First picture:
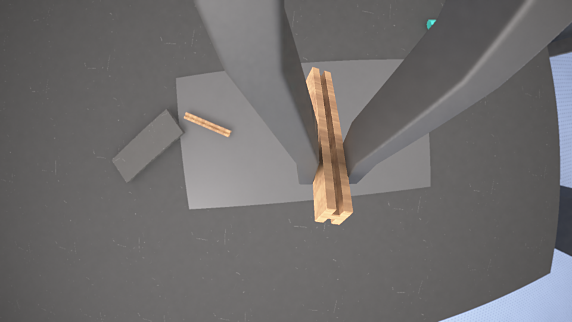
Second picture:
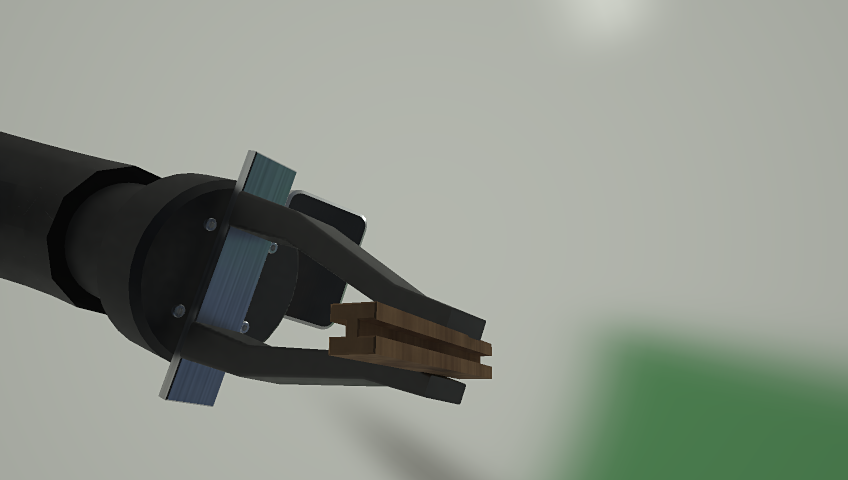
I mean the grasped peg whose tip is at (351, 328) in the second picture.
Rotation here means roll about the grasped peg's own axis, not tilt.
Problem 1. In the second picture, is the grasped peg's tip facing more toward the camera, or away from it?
toward
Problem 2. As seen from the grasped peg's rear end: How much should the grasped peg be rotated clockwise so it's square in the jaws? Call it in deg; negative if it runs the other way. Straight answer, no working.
-18.8
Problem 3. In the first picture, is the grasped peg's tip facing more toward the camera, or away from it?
away
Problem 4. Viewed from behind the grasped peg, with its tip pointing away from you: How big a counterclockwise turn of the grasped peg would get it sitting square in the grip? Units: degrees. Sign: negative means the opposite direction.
18.8
